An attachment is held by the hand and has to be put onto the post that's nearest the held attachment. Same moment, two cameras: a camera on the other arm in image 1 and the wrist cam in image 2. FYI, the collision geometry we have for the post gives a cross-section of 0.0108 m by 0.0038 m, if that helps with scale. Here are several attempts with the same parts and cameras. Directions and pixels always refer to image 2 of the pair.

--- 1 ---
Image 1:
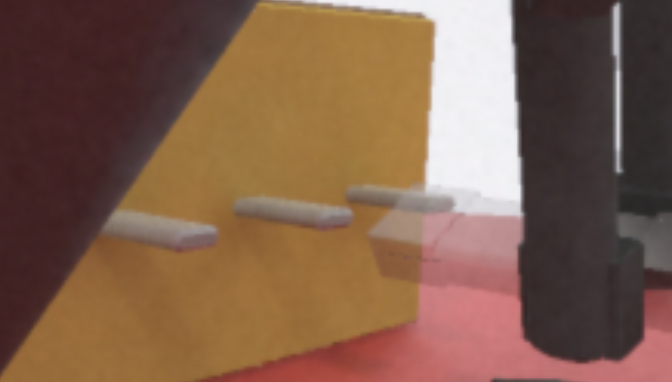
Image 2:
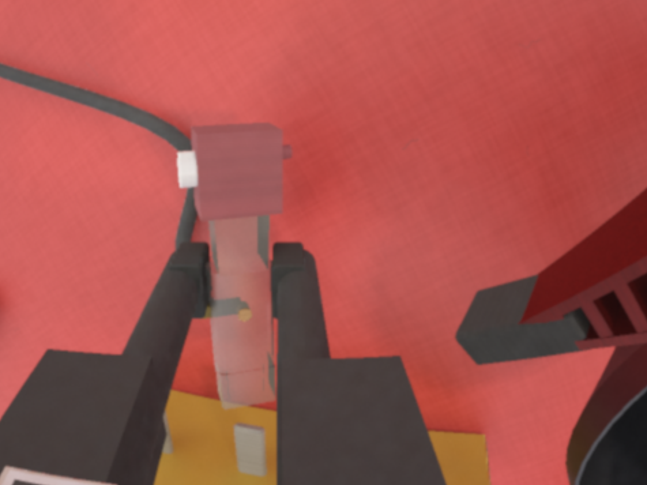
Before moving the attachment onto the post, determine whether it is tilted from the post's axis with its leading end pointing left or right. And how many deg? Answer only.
0 degrees
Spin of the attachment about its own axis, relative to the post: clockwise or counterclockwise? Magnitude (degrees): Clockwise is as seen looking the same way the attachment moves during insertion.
31 degrees counterclockwise
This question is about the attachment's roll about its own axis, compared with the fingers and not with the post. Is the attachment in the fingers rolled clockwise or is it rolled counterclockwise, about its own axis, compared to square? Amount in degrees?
16 degrees counterclockwise
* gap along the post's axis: 14.1 mm

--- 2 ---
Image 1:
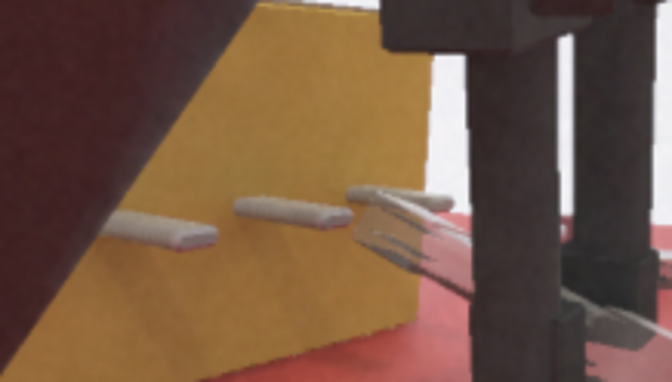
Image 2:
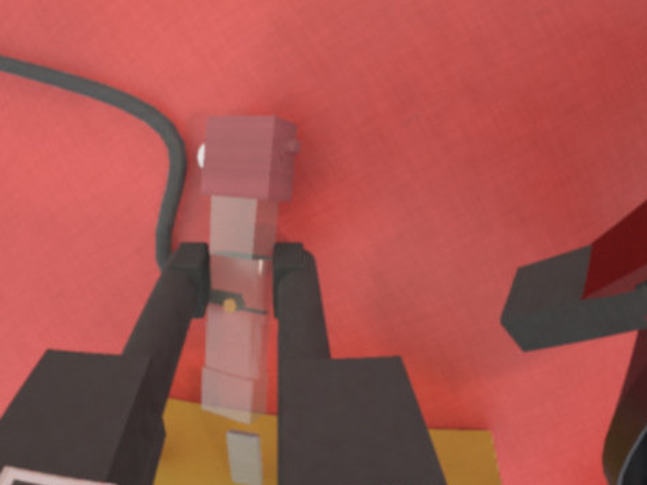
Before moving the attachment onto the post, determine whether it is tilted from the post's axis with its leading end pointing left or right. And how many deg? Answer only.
7 degrees left
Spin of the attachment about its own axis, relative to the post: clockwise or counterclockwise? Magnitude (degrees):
15 degrees clockwise
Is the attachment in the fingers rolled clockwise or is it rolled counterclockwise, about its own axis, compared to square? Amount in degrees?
26 degrees clockwise
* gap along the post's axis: 9.6 mm

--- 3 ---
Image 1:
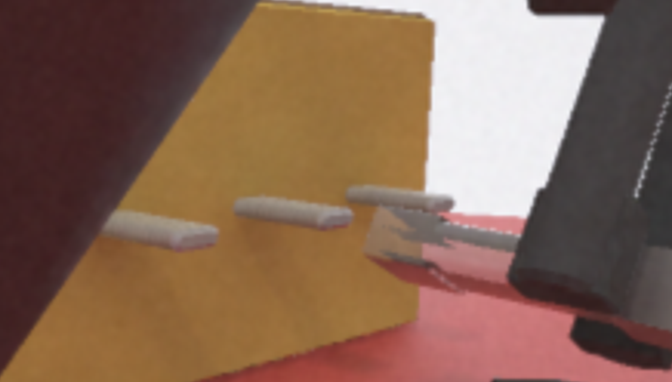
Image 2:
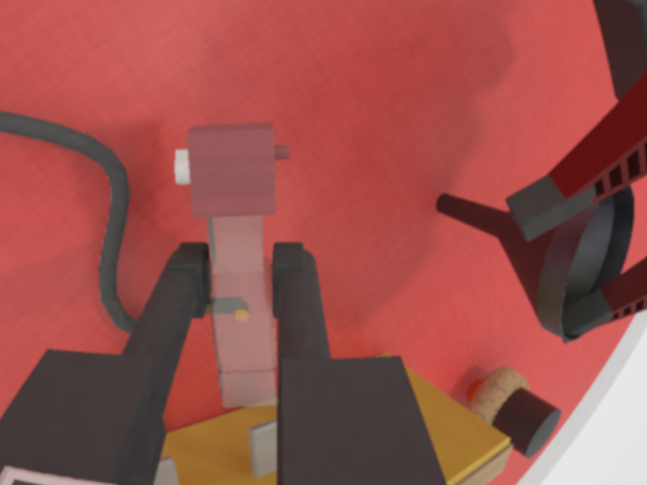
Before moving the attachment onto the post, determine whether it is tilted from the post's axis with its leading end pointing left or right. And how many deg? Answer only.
1 degree right
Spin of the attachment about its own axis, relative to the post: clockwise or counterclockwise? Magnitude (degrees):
27 degrees clockwise
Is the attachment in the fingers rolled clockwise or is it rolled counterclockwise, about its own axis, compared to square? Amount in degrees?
3 degrees counterclockwise
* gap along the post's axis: 10.8 mm

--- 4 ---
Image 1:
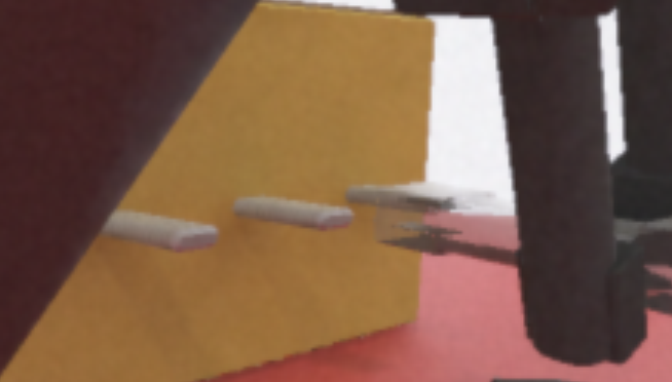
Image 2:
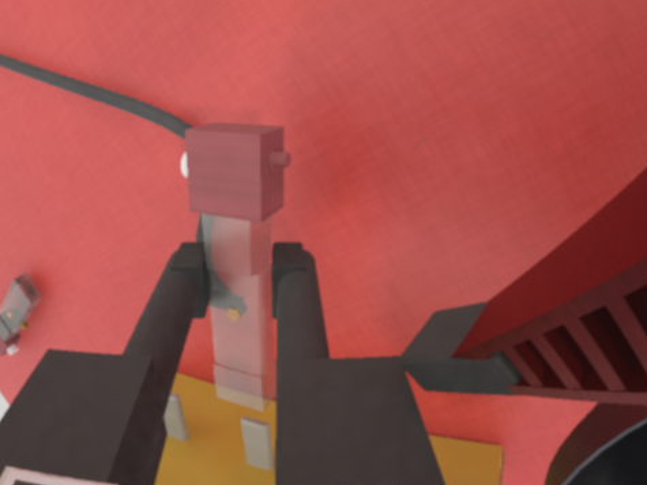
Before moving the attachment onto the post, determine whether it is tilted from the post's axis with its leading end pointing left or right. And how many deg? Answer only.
2 degrees left
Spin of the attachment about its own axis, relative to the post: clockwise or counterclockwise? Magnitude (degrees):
0 degrees
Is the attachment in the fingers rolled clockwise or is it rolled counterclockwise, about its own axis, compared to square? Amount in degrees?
24 degrees clockwise
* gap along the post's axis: 15.2 mm

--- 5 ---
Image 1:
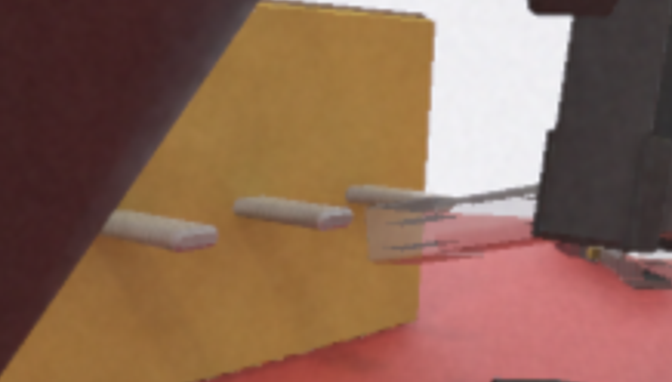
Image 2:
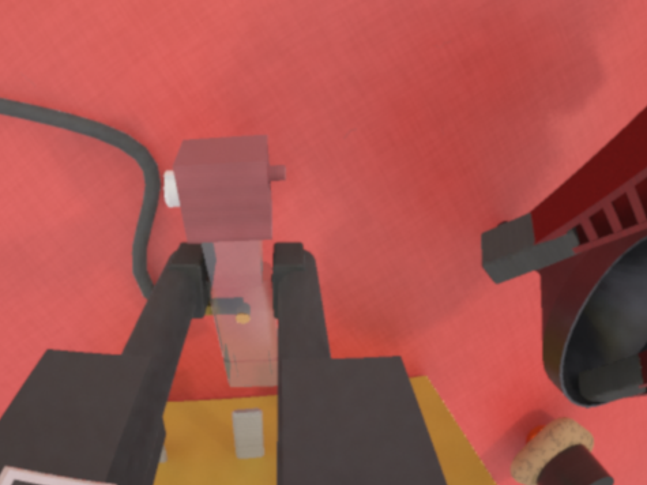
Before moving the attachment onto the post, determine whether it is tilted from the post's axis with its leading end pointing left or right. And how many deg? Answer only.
4 degrees right
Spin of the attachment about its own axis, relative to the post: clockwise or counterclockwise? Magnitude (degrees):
8 degrees clockwise
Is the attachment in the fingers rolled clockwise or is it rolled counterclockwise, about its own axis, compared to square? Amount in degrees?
0 degrees
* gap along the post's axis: 15.4 mm

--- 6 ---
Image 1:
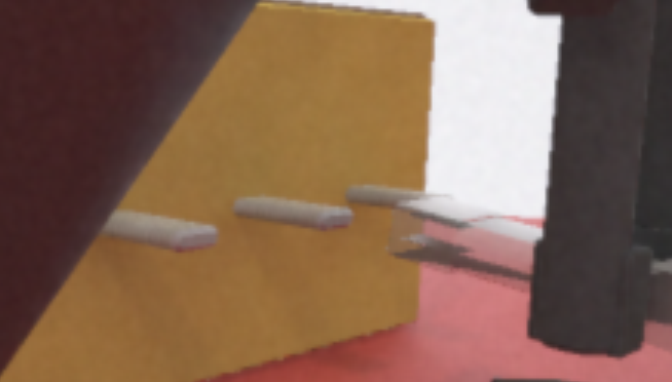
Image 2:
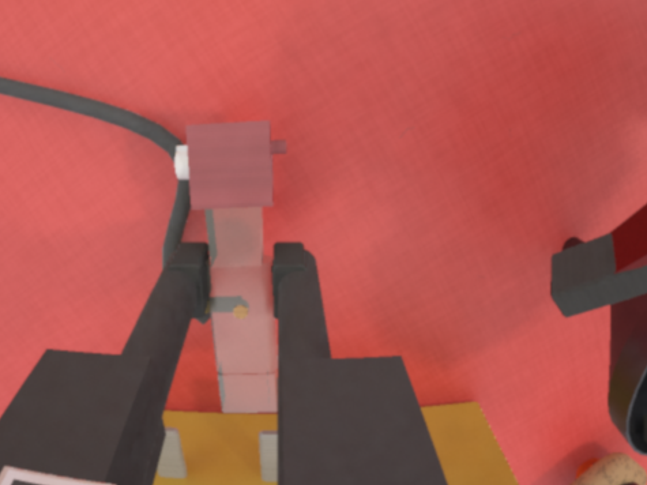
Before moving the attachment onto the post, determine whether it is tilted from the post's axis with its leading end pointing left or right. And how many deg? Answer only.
2 degrees right
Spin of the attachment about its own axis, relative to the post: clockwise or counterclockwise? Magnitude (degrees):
0 degrees
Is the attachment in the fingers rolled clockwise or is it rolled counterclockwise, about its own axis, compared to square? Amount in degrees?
0 degrees
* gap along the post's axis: 12.8 mm
